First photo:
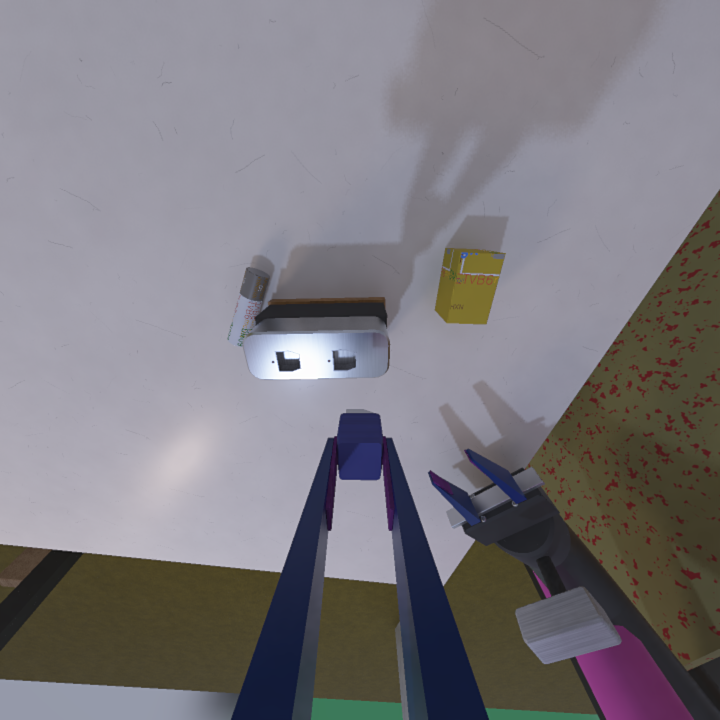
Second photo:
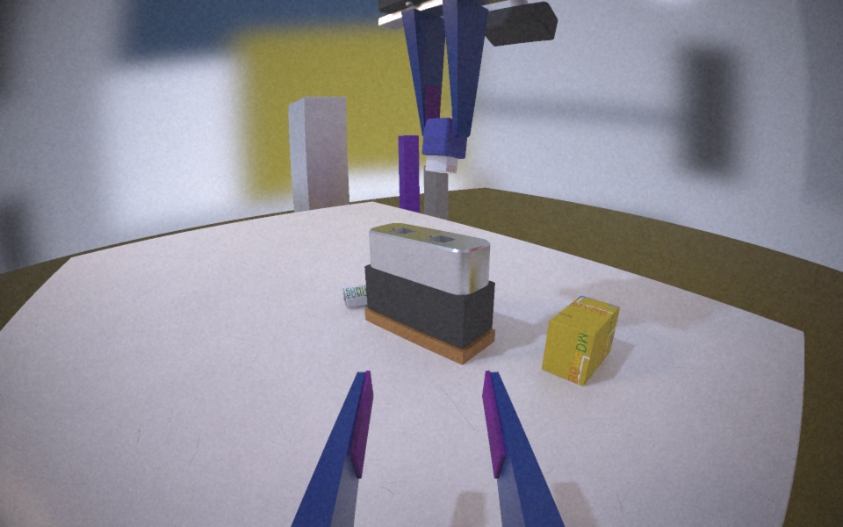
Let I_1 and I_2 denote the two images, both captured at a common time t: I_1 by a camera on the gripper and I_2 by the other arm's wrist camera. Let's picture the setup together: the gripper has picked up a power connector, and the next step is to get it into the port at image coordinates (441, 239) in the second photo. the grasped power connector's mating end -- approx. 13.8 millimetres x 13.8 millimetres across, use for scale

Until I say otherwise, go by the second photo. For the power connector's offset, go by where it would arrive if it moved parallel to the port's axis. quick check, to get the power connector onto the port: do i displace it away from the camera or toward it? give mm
away from the camera, 15.1 mm
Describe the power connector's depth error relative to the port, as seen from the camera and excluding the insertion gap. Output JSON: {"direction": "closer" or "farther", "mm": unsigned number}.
{"direction": "closer", "mm": 15.1}
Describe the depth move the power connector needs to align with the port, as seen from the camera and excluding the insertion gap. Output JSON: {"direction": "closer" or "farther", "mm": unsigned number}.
{"direction": "farther", "mm": 15.1}
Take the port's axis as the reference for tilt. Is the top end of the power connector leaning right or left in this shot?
Right.
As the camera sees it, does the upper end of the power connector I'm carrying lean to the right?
Yes
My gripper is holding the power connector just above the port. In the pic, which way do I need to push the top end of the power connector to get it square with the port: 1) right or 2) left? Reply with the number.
2
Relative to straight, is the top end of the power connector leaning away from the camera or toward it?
It leans 7 degrees away from the camera.
